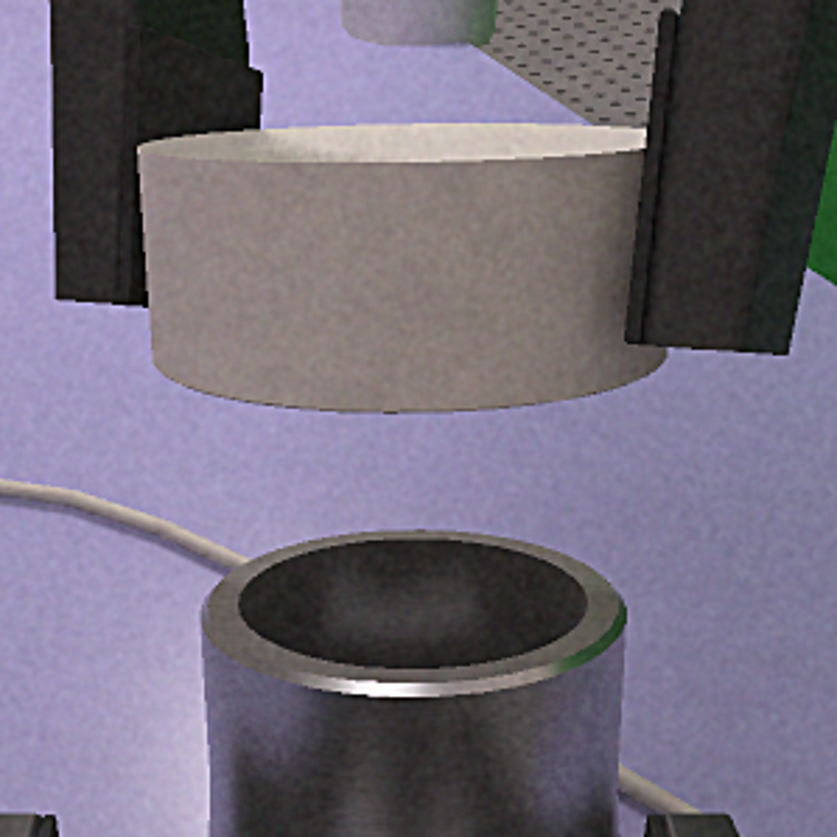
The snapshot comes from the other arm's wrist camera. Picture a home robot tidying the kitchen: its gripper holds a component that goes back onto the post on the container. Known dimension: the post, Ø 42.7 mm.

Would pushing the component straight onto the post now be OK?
Yes. It's lined up and straight, so guide it straight on.
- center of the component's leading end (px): (408, 350)
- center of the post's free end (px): (411, 596)
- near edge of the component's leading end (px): (408, 414)
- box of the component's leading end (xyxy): [154, 305, 667, 414]
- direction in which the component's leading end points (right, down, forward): [0.02, 0.93, 0.36]
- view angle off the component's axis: 78.1°
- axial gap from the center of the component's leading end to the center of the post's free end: 24.9 mm
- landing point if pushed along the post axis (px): (409, 595)
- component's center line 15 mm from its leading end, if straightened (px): (407, 186)
